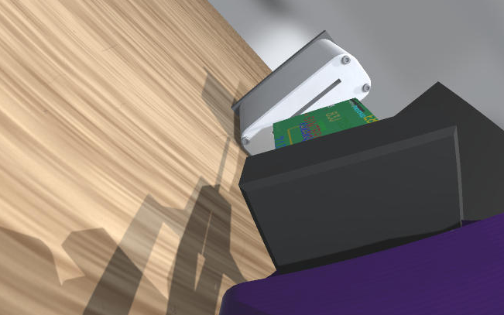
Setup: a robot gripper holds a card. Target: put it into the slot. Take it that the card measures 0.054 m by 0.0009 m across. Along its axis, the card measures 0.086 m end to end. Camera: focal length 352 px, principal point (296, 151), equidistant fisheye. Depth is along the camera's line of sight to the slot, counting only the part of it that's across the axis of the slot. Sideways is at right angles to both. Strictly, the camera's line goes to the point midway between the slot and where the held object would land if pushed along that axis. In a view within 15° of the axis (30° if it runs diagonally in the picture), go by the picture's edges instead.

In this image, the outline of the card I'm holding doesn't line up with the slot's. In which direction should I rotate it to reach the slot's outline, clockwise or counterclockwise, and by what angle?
Counterclockwise, 22°.
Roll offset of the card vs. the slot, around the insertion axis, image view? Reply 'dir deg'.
cw 22
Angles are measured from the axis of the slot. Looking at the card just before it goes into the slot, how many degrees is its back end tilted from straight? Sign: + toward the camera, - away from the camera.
+6°
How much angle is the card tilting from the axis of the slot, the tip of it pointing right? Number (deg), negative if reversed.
1
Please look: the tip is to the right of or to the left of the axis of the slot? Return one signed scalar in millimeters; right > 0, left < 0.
4
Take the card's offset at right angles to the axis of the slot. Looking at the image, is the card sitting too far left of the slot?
No
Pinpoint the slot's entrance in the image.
(305, 107)
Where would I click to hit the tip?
(314, 110)
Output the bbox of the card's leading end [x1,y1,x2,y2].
[274, 98, 353, 124]
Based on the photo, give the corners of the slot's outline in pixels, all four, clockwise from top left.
(271, 132), (338, 78), (341, 81), (273, 135)
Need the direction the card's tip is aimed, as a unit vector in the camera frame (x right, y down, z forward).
[-0.09, -0.38, 0.92]
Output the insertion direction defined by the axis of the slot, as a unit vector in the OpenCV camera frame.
[-0.16, -0.46, 0.87]
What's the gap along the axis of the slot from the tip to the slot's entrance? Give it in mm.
9 mm
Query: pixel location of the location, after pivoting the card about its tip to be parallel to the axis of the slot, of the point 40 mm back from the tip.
(330, 138)
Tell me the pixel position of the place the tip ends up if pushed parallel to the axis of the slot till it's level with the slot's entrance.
(311, 105)
